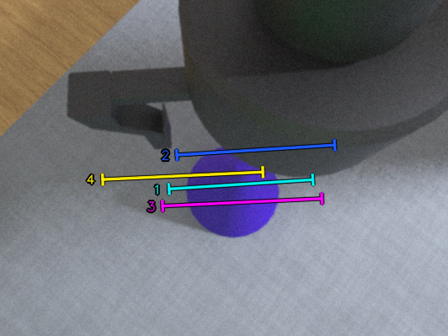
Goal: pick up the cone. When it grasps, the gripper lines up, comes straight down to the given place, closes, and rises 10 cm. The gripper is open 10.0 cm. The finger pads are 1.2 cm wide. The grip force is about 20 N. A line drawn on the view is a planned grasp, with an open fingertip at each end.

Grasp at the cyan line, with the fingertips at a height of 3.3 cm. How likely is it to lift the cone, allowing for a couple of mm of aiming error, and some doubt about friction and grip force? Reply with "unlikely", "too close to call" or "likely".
likely
